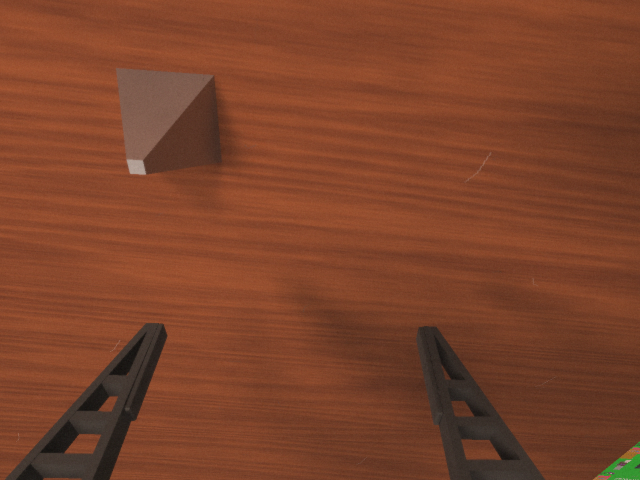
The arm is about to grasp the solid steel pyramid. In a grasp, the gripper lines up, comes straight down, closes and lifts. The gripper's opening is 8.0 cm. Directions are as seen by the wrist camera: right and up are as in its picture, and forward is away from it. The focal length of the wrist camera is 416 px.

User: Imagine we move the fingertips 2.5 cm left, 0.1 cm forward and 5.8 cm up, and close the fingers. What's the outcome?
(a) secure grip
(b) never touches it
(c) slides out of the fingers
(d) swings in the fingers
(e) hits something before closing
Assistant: a

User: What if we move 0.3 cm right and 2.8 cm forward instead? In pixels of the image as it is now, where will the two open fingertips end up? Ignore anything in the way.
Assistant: (200, 313) and (408, 316)

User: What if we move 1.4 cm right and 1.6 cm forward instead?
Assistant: (220, 319) and (444, 322)
